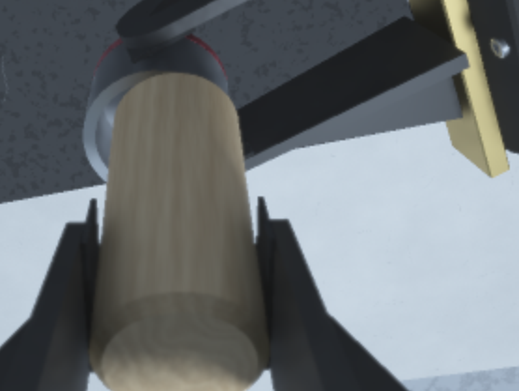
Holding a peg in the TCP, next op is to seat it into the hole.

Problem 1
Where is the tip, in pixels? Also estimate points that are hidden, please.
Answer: [175, 123]
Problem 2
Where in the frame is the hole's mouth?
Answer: [158, 139]
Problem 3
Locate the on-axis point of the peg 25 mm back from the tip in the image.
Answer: [177, 195]
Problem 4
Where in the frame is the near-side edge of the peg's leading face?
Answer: [176, 76]
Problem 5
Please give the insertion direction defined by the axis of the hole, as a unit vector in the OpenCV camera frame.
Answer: [-0.01, -0.55, 0.83]
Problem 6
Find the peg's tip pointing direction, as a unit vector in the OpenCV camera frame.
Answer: [-0.02, -0.59, 0.80]
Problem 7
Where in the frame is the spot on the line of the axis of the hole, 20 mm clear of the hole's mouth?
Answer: [157, 191]
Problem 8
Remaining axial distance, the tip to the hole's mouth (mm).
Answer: 1.6 mm
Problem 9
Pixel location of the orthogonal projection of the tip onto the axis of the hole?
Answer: [158, 143]
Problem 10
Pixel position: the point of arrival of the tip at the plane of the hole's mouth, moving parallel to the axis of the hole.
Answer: [175, 119]
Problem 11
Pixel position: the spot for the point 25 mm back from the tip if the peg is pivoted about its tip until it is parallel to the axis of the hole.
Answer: [176, 189]
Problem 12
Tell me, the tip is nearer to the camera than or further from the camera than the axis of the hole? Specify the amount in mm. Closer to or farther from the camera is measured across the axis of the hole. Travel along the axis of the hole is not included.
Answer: 5.1 mm nearer
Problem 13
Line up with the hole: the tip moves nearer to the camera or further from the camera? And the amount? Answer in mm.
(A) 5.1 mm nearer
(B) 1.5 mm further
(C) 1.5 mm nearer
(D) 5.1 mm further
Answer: D
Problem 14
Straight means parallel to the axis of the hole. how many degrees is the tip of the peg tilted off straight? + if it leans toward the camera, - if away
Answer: +3.0°
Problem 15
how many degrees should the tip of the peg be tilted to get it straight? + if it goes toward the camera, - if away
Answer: -3.0°
